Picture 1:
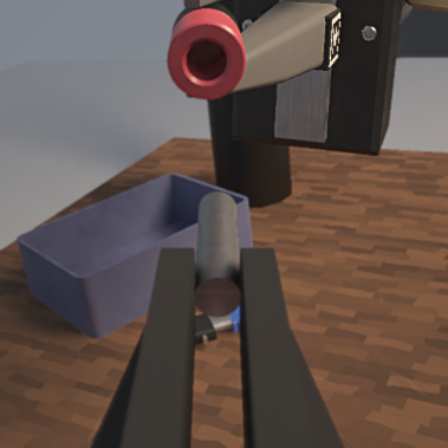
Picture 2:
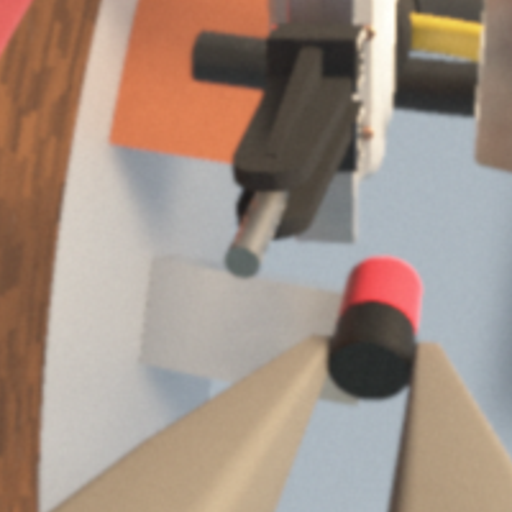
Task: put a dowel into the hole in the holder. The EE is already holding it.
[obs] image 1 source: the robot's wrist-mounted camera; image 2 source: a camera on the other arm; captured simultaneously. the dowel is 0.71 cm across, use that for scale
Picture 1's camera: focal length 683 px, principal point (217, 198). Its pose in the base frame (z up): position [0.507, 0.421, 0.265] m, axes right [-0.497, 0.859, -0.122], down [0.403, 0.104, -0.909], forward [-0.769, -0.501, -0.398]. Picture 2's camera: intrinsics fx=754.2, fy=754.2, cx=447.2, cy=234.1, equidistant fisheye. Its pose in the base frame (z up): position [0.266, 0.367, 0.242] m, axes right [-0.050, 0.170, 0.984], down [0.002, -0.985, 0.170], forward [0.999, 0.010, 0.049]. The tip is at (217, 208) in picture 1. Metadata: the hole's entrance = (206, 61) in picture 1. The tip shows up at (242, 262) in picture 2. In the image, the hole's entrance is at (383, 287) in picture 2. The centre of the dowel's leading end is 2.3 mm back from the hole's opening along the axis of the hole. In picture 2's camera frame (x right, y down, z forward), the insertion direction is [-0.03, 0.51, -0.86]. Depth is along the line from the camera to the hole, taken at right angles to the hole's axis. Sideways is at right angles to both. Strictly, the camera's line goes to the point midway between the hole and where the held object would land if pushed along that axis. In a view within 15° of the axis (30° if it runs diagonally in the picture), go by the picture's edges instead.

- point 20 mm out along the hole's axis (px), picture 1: (207, 92)
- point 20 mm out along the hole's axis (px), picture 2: (393, 232)
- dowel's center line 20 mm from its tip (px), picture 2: (264, 213)
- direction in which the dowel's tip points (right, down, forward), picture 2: [-0.01, 0.49, -0.87]
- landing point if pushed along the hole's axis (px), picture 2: (239, 269)
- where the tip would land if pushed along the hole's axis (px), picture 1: (217, 203)
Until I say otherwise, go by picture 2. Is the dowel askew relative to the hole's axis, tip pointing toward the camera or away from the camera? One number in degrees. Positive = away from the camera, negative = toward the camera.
-1.6
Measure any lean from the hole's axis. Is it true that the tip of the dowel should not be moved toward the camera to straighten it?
Yes
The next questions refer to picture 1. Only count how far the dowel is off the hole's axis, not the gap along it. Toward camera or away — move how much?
28 mm toward the camera.
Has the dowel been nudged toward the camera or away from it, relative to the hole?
Away from it
